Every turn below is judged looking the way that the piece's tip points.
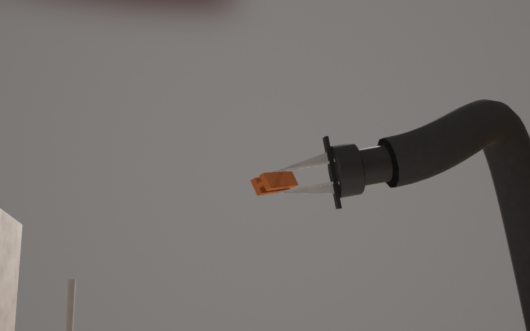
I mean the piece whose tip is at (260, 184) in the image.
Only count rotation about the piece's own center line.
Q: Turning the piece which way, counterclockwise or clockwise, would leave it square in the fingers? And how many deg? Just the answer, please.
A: Counterclockwise, 16°
